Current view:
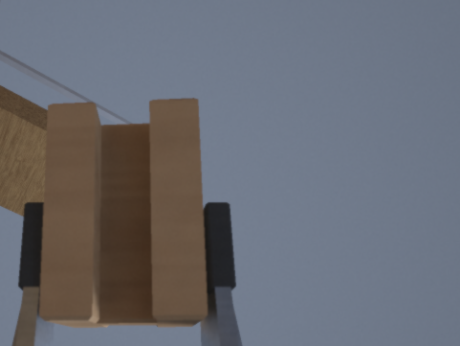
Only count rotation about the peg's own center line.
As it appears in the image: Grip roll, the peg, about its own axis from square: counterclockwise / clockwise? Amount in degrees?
Counterclockwise, 4°

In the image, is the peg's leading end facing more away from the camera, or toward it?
Away

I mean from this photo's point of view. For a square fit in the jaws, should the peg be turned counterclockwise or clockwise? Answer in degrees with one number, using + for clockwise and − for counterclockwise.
4

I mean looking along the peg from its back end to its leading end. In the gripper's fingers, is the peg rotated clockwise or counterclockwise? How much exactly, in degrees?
Counterclockwise, 4°

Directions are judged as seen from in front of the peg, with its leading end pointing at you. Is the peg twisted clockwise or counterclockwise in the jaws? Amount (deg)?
Clockwise, 4°
